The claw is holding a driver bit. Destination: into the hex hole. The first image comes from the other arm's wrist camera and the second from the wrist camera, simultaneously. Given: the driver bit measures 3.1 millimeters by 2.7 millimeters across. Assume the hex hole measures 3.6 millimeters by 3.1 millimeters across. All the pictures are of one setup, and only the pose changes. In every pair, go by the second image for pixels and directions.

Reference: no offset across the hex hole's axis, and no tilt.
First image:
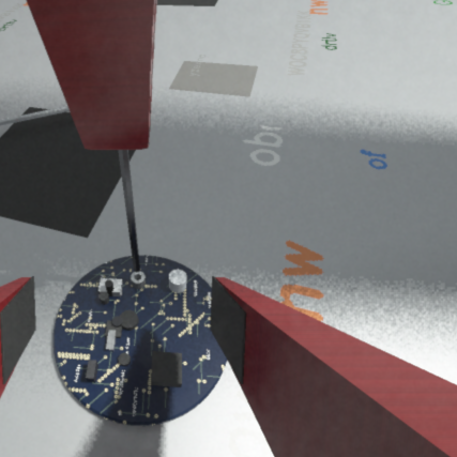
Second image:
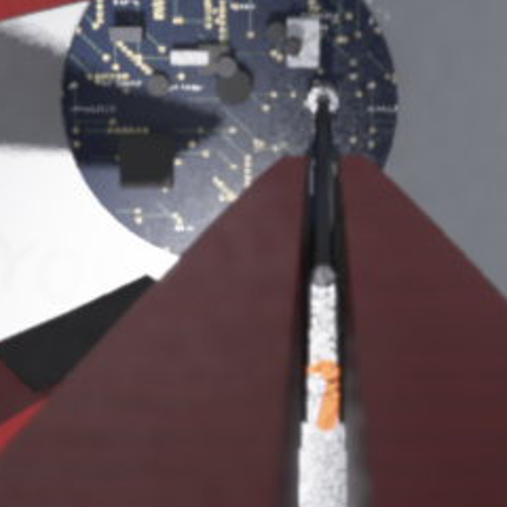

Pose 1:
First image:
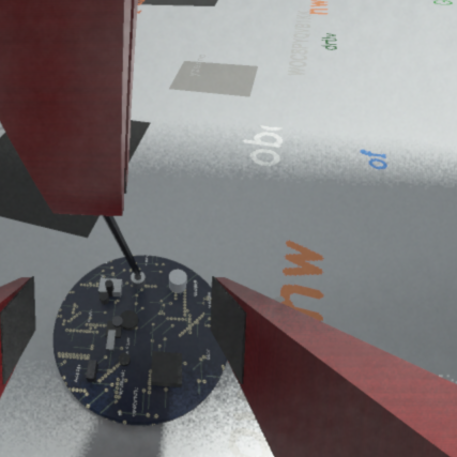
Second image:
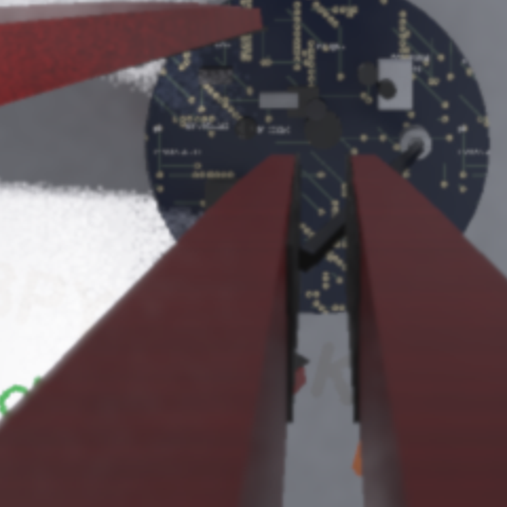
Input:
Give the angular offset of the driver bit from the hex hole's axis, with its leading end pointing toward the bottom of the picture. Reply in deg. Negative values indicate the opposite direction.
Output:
4.8
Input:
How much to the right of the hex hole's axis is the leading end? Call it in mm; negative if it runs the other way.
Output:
-0.1
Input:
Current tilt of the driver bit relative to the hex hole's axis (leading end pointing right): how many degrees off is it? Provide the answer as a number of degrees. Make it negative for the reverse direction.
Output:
14.8
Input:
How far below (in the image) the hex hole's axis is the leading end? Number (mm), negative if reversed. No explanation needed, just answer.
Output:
0.1
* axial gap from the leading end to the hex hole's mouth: 2.9 mm
